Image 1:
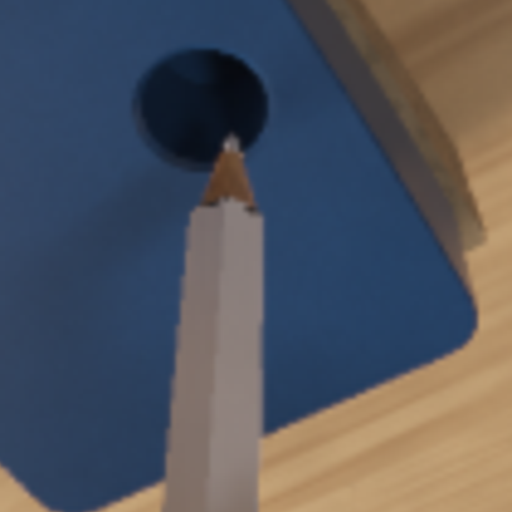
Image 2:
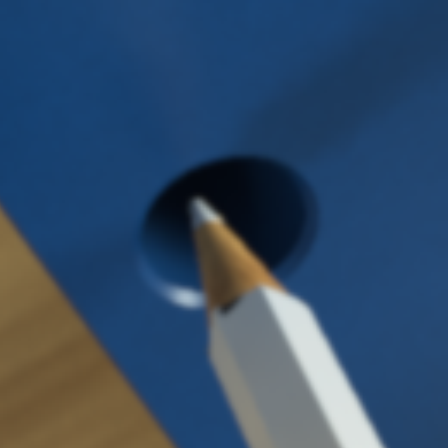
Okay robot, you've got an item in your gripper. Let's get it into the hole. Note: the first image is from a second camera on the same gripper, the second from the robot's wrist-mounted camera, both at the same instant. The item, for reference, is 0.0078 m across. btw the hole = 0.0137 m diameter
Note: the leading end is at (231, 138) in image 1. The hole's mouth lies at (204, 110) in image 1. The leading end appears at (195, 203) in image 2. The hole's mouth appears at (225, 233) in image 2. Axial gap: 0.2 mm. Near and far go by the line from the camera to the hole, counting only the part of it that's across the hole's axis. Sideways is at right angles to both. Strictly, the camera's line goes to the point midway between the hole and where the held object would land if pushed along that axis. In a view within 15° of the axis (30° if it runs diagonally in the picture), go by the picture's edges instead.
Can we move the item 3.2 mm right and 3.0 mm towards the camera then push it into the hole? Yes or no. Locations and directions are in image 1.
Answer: No. That move goes the wrong way. Swing the item's rear end 3° towards the camera, pivoting on its leading end. Move the item 3.2 mm left and 3.0 mm towards the camera. Then guide it straight in.
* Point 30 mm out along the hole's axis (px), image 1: (188, 267)
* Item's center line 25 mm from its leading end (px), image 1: (224, 278)
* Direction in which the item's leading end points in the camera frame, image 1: [0.06, -0.75, 0.66]
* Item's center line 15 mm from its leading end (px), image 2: (247, 310)
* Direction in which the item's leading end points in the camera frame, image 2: [-0.05, -0.55, 0.83]
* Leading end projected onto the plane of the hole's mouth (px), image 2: (195, 202)
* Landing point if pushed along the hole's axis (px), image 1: (231, 137)
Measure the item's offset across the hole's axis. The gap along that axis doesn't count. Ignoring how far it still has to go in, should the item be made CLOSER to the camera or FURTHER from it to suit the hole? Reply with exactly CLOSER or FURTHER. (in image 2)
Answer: FURTHER
